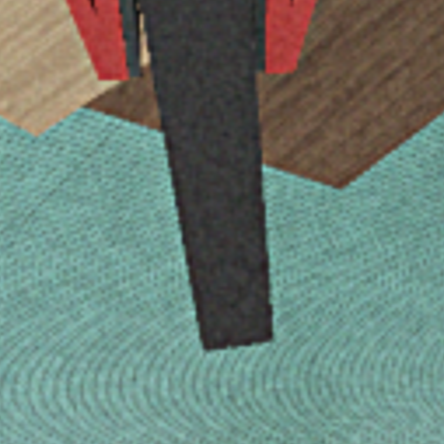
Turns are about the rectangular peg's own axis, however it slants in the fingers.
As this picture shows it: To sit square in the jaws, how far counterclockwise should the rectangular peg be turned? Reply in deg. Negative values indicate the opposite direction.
-4.1
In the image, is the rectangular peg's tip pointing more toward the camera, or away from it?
Away
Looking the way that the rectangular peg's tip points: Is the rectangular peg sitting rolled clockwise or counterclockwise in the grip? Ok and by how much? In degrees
Counterclockwise, 4.1°
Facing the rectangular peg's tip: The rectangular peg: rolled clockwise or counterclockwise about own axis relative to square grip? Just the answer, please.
Clockwise
